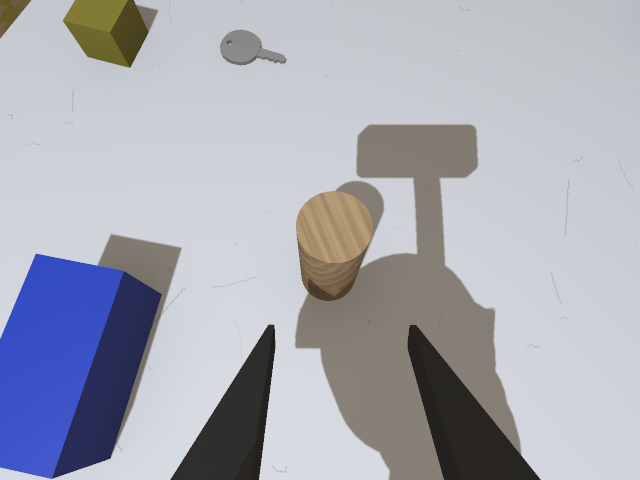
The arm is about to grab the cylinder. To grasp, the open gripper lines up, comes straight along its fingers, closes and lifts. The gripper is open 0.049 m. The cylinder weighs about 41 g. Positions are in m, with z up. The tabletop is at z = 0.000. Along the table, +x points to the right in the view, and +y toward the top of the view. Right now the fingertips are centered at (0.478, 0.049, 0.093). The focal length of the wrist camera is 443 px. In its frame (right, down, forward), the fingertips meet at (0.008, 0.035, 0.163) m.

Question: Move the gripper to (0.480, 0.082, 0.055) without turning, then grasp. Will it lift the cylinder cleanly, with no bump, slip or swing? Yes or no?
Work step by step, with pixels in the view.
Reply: Open fingertips: (287, 273) and (390, 273)
Their height above the table: 0.055 m
Way in: clear.
The fingers overlap it by 0.010 m from their tips.
They meet a corner or a slope.
That's too steep for friction to hold.
Answer: No
